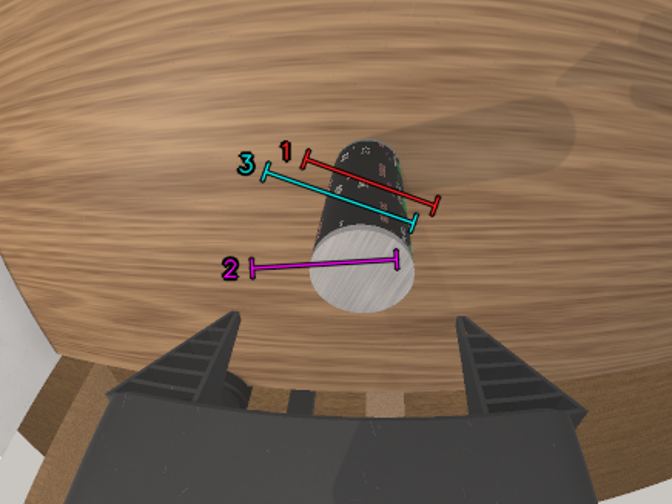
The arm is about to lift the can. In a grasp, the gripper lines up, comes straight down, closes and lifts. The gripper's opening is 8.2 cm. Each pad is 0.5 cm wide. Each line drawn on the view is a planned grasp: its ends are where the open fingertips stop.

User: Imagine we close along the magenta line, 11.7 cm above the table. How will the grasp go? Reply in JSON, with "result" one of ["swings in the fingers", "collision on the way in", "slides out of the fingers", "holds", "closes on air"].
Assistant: {"result": "collision on the way in"}
